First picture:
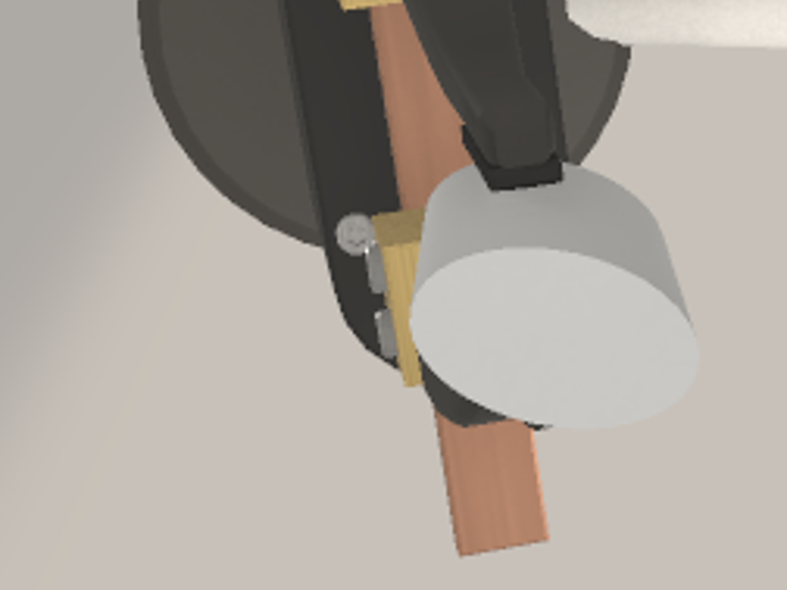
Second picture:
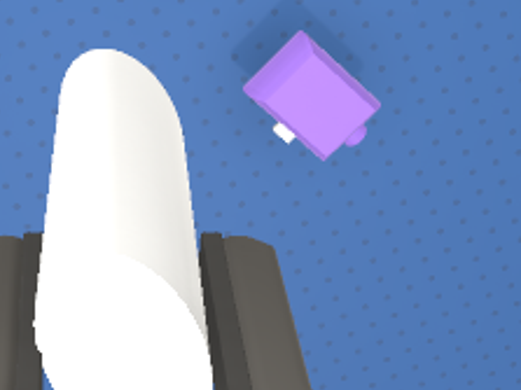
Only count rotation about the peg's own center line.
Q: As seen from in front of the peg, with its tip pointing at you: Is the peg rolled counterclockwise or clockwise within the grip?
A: Clockwise

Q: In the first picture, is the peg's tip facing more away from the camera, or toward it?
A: Toward

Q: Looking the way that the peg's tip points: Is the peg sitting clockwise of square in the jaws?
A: No

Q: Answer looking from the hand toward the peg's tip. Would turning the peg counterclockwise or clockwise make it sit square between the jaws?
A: Clockwise

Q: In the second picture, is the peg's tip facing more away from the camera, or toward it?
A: Away
